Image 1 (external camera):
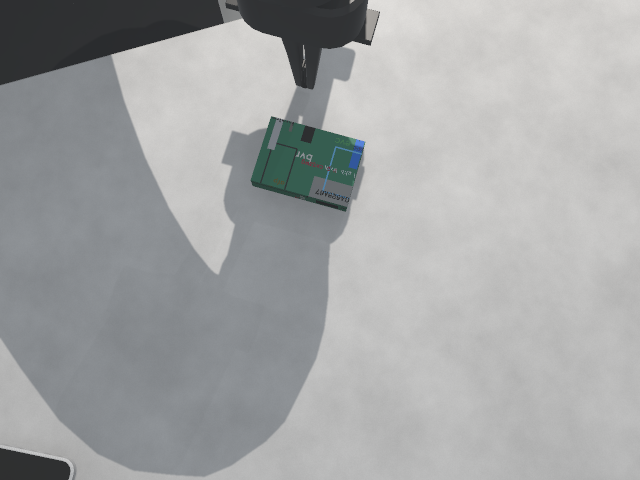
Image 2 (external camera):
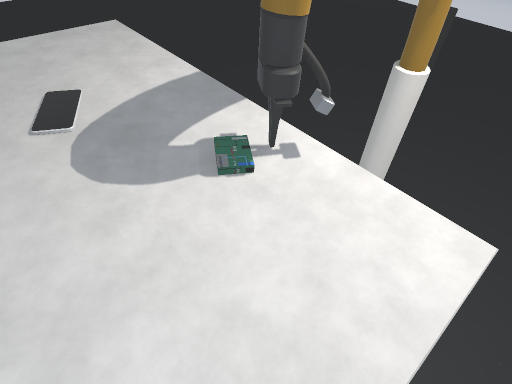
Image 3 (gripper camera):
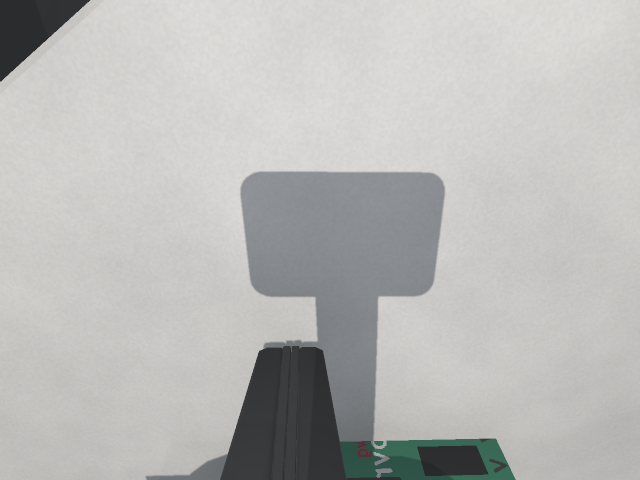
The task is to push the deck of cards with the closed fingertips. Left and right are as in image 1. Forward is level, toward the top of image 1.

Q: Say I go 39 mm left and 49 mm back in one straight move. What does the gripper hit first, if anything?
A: The deck of cards
